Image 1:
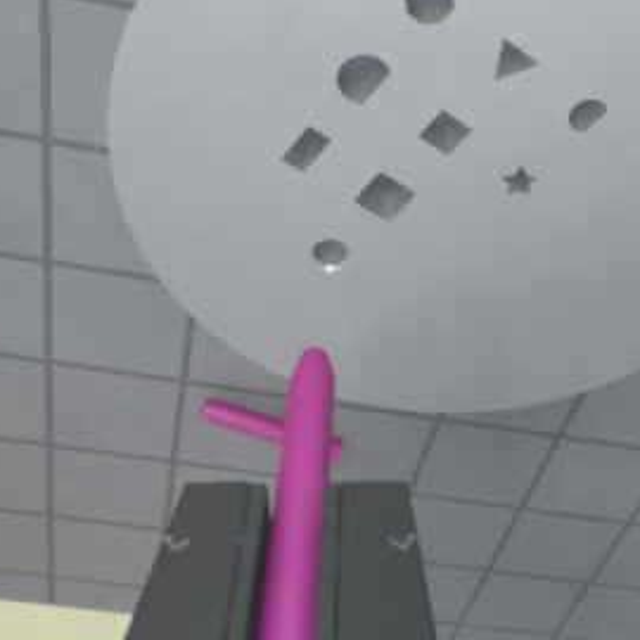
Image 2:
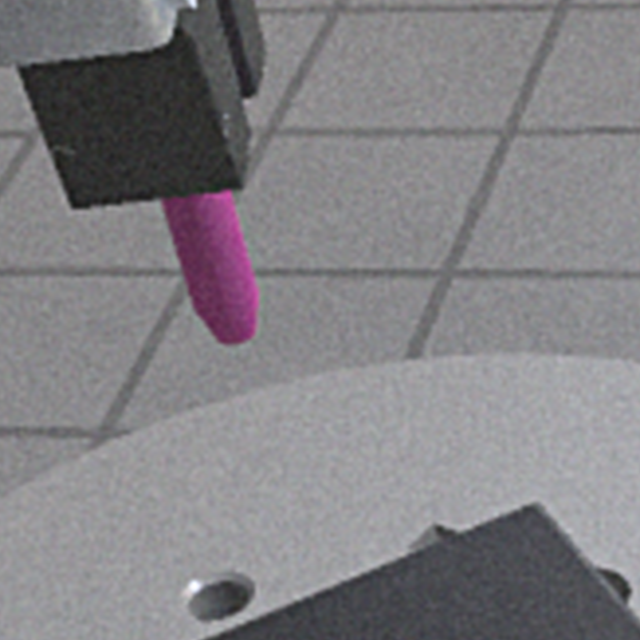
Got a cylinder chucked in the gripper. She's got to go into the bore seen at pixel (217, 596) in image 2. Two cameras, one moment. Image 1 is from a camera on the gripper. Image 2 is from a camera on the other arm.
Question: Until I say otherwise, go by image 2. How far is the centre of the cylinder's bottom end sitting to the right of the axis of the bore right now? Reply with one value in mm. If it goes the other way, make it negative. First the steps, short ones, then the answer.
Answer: Tip at (235, 333), bore at (217, 596)
Gap along the axis ≈ 26.9 mm
Pushed straight in, it lands at (308, 587)
Its miss has a component of 89.9 px to the right
Scale that way ≈ 11.45 px/mm
Offset = 89.9 / 11.45 = 7.9 mm
Answer: 7.9
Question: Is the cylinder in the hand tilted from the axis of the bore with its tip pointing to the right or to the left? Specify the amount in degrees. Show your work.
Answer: Tip at (235, 333)
10 mm back along its center line: (204, 228)
If it were straight, that would be at (205, 227)
The difference has a component of 1.0 px to the left
At about 12.77 px/mm, that's 1.0 / 12.77 = 0.1 mm
Its rear end leans asin(0.1 / 10) = 1° that way, so its tip points to the right
Answer: 1° right
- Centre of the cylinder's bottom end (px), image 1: (315, 356)
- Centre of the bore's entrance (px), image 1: (330, 255)
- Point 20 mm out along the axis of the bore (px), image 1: (320, 356)
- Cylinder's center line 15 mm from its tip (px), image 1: (303, 477)
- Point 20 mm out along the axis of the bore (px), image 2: (158, 412)
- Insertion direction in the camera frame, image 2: [0.09, 0.72, 0.68]
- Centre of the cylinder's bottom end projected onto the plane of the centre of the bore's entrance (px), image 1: (329, 216)
